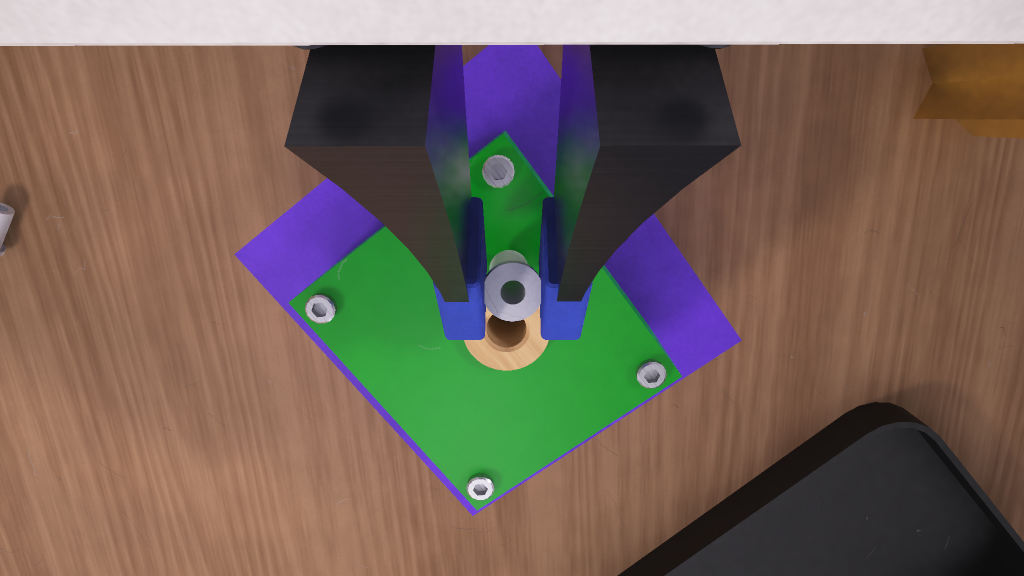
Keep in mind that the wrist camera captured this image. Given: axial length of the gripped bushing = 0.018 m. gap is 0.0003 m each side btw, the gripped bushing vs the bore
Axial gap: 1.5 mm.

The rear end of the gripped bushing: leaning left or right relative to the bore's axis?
Right
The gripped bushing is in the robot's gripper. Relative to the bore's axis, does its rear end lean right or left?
Right
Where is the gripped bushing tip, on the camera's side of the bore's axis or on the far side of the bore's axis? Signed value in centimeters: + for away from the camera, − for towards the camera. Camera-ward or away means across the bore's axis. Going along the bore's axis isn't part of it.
-1.48
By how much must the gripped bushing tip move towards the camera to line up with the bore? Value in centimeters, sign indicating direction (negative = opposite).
-1.48
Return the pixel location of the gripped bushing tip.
(508, 269)
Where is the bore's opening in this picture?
(506, 330)
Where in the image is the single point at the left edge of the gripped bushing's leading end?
(489, 268)
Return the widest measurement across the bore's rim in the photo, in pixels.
40
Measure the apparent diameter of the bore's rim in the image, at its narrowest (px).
38
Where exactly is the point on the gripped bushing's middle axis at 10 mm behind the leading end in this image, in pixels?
(511, 281)
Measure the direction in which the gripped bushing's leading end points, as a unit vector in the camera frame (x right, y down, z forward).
[-0.05, -0.28, 0.96]
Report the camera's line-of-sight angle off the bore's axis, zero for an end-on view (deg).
20
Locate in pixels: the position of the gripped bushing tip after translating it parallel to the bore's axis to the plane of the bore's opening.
(508, 267)
